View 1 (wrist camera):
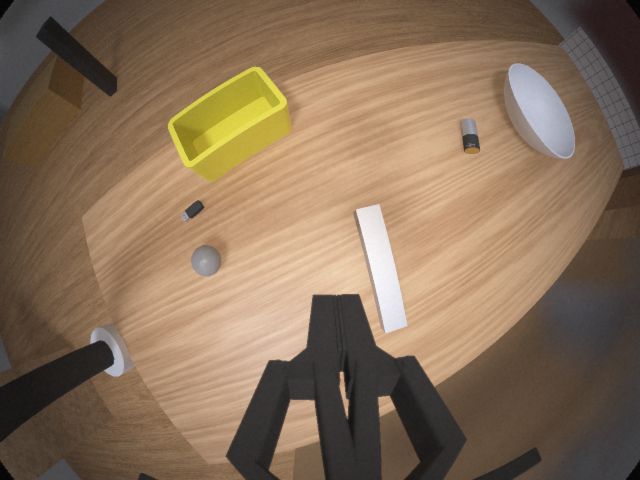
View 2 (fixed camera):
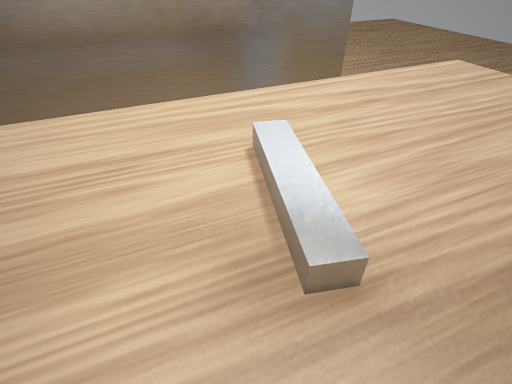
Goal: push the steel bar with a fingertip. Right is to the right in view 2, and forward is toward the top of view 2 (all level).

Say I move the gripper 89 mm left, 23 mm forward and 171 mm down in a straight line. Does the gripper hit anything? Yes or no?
Yes
